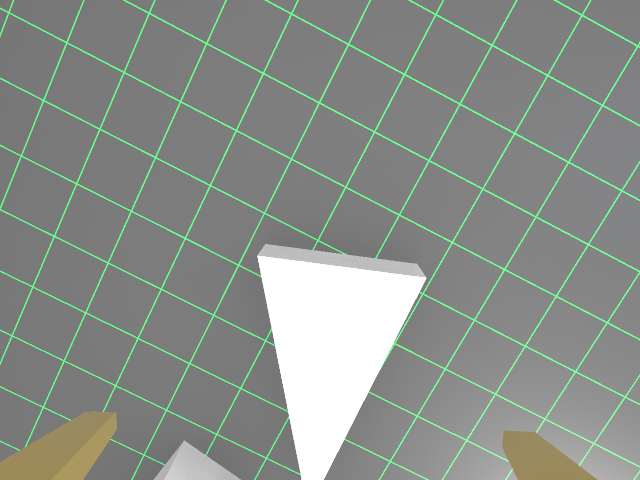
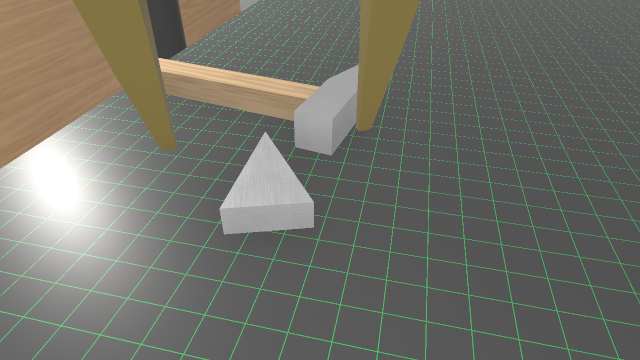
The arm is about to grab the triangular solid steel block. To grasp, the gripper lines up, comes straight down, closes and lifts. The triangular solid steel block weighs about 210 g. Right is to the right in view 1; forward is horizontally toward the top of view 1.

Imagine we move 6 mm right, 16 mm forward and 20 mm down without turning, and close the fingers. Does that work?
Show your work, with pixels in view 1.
Open fingertips: (160, 331) and (504, 345)
Their height above the table: 11 mm
Way in: clear.
The fingers overlap it by 5 mm from their tips.
Width at the pads: 32 mm
Once gripped, the pads press on it about 15° from head-on.
Weight: about 210 g
Center of mass: (330, 341), 2 mm horizontally from the middle of where it's gripped
The pads can hold that.
Answer: Yes

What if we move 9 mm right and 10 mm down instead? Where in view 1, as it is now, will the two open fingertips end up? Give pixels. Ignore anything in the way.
(164, 402) and (526, 418)

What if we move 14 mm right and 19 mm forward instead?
(168, 350) and (566, 367)
